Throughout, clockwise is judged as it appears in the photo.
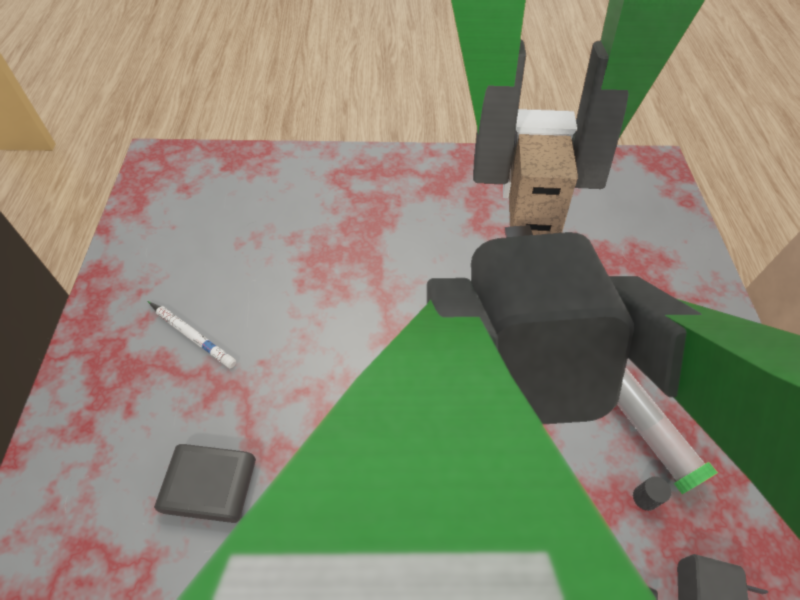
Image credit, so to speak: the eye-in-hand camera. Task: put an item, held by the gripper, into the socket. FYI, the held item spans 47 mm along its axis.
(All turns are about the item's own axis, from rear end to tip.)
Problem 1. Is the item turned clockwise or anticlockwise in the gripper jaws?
Anticlockwise
